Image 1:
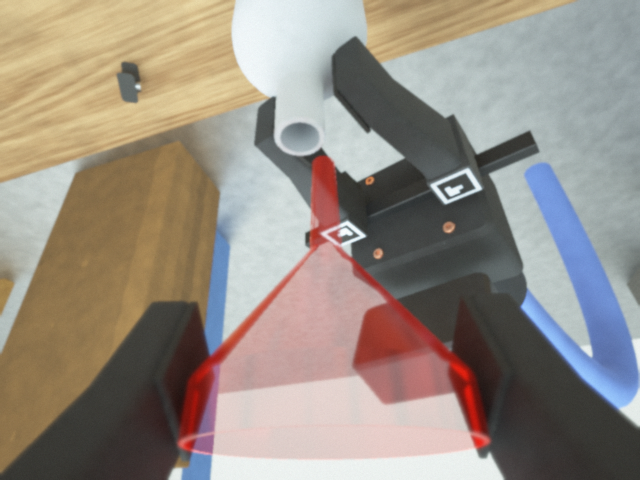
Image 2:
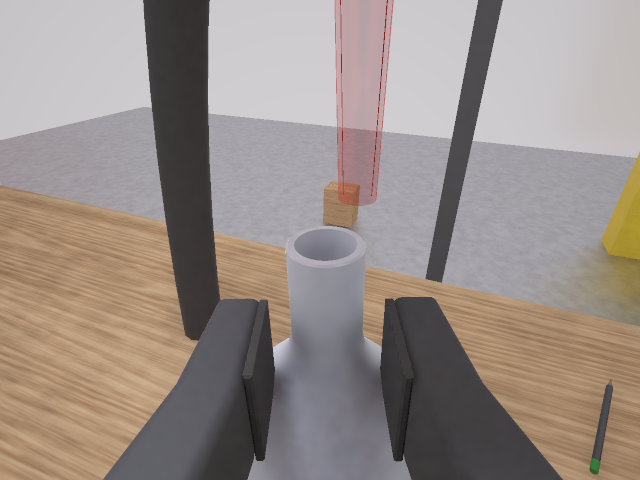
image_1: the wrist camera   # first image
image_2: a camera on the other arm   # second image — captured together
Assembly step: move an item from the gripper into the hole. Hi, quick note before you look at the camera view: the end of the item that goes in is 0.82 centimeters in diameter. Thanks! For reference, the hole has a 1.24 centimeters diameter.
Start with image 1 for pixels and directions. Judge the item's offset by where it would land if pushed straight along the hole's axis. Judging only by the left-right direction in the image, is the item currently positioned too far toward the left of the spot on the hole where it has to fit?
No

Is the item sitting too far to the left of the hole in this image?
No
